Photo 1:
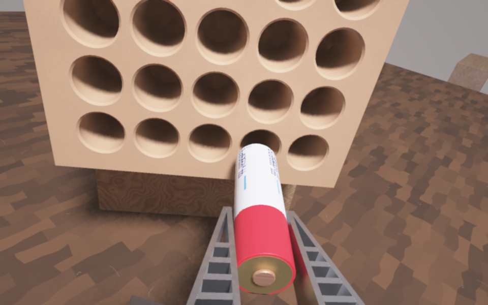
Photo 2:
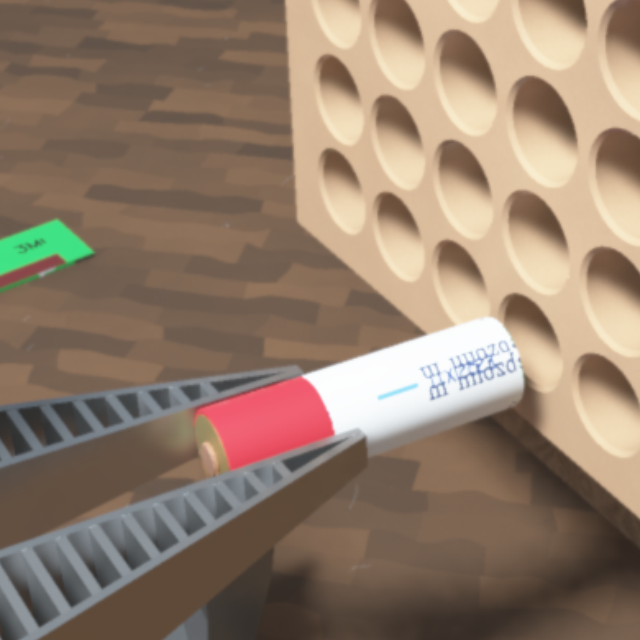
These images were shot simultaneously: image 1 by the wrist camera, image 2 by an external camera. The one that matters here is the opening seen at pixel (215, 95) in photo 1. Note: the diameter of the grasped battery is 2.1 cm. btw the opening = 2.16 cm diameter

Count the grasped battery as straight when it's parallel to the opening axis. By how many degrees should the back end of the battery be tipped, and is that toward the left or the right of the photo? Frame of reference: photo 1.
4°, toward the right.
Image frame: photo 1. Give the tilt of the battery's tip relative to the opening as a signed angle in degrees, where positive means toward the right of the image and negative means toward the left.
+4°
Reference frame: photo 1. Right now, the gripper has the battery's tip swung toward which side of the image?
Right
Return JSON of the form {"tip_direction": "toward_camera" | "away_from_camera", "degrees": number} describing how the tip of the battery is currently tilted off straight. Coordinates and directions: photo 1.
{"tip_direction": "away_from_camera", "degrees": 2}
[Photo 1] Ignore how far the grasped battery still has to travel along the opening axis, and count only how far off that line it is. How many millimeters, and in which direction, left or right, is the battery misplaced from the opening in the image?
15.9 mm, right
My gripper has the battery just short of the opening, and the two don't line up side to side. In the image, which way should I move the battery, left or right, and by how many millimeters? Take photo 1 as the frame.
Left, 15.9 mm
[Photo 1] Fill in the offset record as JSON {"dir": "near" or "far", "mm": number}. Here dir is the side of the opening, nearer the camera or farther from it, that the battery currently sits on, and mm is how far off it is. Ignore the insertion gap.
{"dir": "far", "mm": 35.9}
